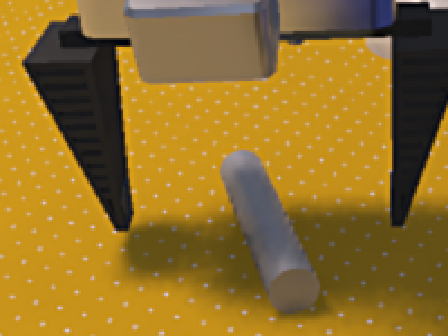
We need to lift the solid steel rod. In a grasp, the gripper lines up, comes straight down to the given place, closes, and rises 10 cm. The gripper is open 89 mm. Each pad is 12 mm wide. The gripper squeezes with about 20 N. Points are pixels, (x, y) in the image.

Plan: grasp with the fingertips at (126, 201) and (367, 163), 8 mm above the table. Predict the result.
It's held firmly, and lifts cleanly.
